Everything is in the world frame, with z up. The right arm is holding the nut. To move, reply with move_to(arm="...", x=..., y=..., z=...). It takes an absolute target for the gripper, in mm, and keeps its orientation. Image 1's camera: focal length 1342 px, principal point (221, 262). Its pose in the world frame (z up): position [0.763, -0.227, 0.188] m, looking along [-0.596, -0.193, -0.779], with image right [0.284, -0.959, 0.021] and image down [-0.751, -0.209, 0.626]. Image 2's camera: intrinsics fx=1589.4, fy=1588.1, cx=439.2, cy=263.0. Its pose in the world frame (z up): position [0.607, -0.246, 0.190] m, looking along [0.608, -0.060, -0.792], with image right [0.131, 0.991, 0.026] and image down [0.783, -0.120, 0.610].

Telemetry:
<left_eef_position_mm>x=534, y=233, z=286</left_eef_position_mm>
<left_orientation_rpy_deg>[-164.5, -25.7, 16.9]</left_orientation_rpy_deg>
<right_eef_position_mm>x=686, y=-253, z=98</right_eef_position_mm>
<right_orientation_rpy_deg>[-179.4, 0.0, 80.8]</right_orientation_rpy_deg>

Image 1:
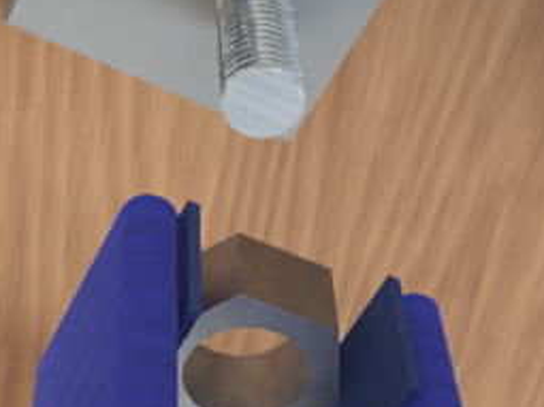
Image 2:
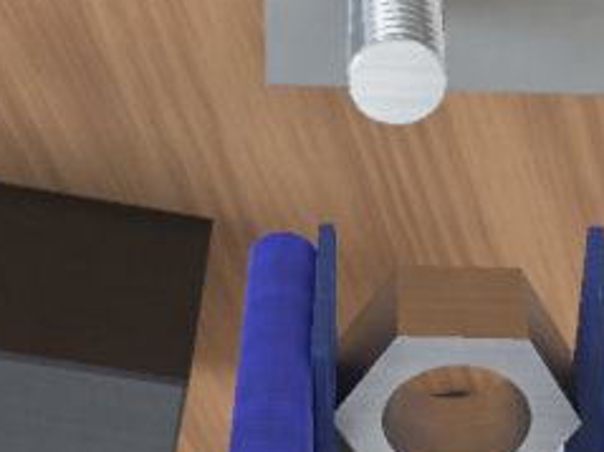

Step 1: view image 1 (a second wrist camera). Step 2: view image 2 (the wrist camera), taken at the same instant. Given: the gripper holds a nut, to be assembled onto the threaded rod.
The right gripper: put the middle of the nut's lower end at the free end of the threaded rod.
move_to(arm="right", x=685, y=-257, z=60)

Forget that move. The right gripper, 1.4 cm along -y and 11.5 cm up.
move_to(arm="right", x=686, y=-267, z=213)
